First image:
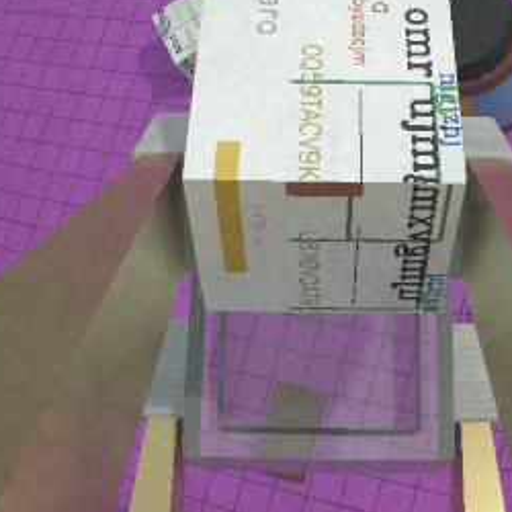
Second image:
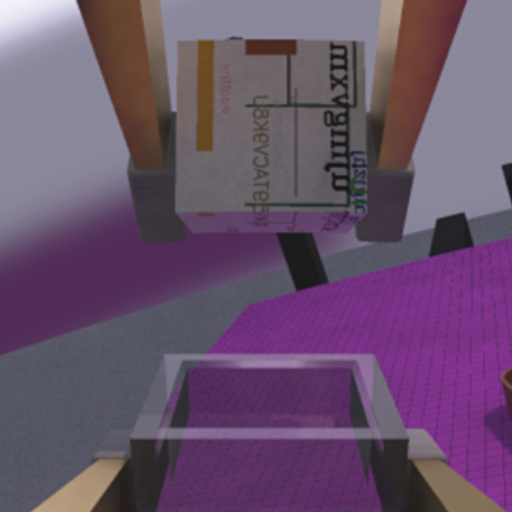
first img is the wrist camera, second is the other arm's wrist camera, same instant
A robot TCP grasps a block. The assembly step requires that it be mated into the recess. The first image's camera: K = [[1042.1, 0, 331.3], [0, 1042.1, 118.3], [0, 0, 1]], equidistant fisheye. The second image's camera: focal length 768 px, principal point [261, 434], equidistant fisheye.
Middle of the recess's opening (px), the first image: [320, 327]
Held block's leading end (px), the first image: [323, 215]
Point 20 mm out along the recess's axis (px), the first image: [320, 295]
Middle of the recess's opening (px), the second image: [269, 390]
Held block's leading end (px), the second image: [270, 223]
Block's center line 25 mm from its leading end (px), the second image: [270, 85]
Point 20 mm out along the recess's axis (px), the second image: [269, 275]
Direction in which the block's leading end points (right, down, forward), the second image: [0.00, 0.99, 0.15]
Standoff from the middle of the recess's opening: 27 mm
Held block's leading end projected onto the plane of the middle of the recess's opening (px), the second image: [270, 373]
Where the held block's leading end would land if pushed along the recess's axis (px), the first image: [322, 272]

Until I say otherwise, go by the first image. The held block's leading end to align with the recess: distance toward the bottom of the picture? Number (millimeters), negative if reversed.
+9

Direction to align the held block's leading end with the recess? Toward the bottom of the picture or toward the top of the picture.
Down

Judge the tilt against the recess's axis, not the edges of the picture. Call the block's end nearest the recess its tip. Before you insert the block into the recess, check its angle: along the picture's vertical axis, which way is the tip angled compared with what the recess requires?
Down

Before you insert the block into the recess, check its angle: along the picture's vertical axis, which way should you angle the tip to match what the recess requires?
Up
